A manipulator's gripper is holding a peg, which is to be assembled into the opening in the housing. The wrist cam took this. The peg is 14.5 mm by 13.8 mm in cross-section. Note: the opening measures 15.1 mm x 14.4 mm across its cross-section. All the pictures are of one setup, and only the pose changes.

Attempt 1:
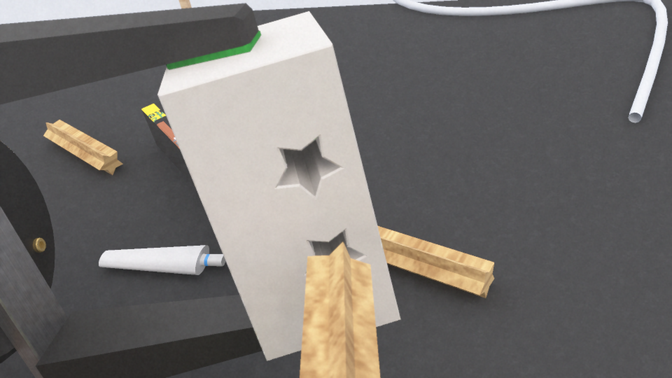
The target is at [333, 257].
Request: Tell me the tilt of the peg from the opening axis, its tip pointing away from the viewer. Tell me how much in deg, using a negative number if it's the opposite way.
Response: -1

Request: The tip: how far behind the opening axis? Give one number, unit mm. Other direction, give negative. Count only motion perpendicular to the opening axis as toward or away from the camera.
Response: -4

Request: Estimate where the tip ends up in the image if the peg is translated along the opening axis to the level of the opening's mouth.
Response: [329, 243]

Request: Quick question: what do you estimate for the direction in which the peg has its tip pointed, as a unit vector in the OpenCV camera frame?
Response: [0.00, -0.50, 0.86]

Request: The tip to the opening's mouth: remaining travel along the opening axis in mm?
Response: 11 mm

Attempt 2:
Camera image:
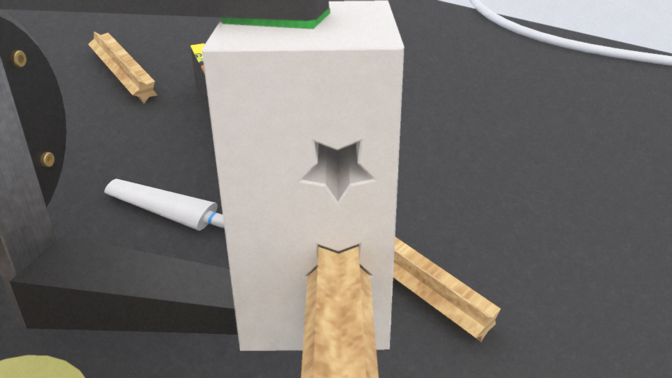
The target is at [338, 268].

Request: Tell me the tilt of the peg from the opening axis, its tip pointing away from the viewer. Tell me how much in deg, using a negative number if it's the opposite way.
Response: 0

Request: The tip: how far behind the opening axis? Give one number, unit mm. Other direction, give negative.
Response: 0

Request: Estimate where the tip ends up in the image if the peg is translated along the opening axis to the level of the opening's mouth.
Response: [338, 268]

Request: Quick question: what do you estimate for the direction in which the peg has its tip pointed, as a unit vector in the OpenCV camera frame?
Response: [0.00, -0.50, 0.86]

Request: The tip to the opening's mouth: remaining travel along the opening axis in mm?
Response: 0 mm

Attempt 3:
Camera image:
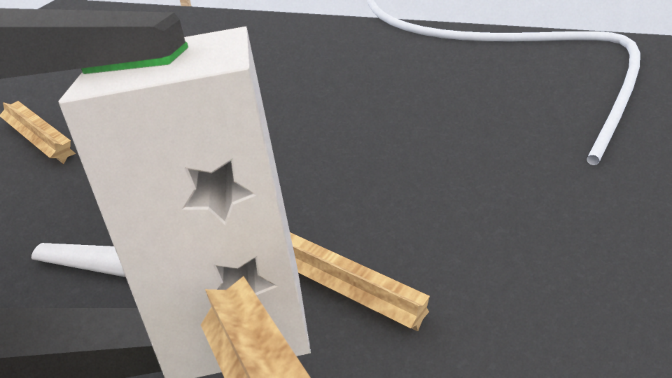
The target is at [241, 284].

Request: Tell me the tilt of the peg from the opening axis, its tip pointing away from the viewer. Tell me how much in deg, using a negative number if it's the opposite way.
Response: +7

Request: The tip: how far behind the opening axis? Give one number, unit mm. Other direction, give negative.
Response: +1

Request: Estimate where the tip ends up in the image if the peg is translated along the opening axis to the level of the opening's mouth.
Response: [229, 286]

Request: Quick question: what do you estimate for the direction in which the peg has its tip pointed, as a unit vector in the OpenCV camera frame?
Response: [-0.43, -0.33, 0.84]

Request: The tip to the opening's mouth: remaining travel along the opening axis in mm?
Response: 7 mm

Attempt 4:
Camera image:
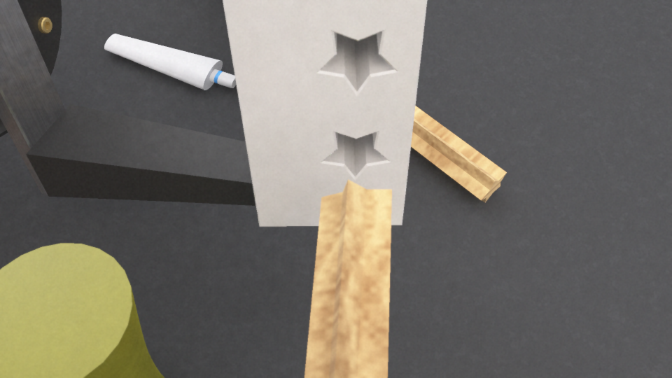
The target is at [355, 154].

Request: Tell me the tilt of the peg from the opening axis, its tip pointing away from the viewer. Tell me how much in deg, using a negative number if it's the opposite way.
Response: -12

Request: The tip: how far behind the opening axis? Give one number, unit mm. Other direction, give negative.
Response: -6

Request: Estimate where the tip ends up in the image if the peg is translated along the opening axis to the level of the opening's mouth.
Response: [356, 132]

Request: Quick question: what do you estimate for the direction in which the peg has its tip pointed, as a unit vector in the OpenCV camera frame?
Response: [0.07, -0.85, 0.52]

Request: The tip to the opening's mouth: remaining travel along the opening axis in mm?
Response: 20 mm

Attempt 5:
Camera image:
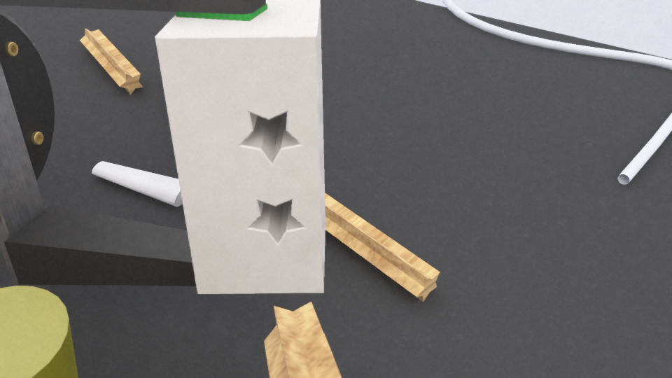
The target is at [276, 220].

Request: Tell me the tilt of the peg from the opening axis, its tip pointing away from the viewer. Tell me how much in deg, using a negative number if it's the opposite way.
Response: +20

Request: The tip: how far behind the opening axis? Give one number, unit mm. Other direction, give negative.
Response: +9

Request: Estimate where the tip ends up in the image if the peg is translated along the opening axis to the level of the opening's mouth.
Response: [300, 249]

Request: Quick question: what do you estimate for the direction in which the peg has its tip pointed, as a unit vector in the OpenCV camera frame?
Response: [-0.18, -0.19, 0.97]

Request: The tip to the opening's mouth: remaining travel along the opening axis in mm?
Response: 32 mm

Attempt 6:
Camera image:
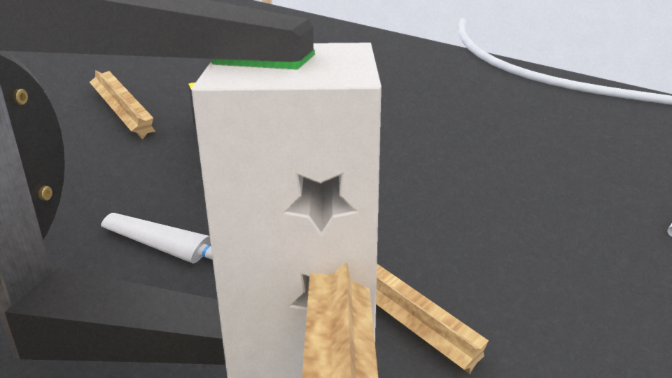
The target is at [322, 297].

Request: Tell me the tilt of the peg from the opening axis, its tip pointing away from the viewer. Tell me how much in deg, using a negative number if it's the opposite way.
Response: +4

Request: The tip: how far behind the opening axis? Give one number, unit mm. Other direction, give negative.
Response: -3

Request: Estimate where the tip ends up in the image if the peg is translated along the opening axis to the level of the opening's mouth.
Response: [336, 287]

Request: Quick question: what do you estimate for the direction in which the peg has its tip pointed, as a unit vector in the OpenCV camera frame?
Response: [0.00, -0.39, 0.92]

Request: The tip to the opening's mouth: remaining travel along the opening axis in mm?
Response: 1 mm

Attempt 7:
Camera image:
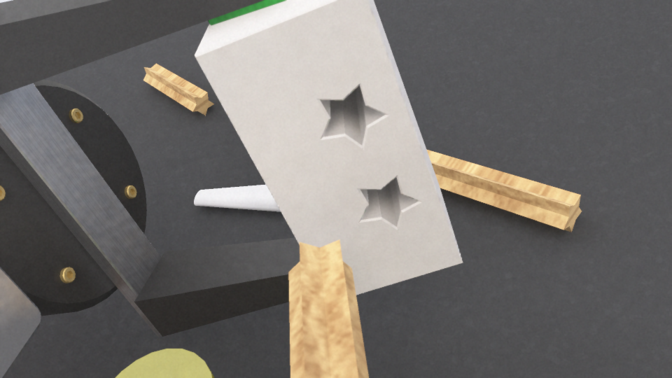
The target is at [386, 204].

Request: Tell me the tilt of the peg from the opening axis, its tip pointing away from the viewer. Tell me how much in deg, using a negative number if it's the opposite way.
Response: +1

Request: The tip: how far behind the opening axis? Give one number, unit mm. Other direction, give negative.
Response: +3

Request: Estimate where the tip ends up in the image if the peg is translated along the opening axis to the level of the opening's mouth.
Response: [320, 219]

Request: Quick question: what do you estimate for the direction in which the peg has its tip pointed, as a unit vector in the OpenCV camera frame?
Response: [-0.08, -0.54, 0.84]

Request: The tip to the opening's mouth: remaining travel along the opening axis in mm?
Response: 16 mm

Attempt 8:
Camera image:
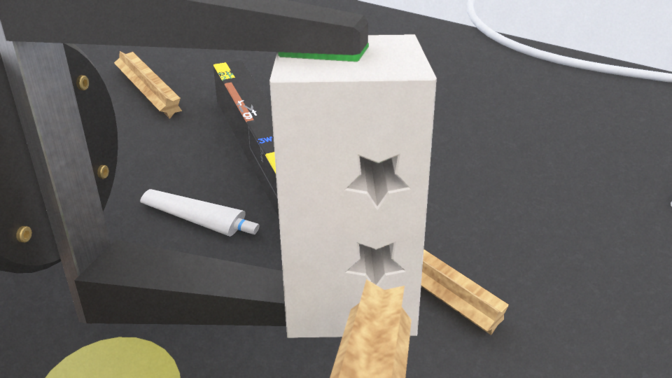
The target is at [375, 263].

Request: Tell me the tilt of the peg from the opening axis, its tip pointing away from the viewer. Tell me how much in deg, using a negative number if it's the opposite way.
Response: +12

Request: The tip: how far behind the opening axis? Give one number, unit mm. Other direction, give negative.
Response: -3

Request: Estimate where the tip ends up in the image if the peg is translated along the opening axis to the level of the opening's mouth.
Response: [376, 255]

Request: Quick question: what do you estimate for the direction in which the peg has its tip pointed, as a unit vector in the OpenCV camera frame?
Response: [0.17, -0.30, 0.94]

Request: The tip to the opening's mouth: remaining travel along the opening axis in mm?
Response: 20 mm
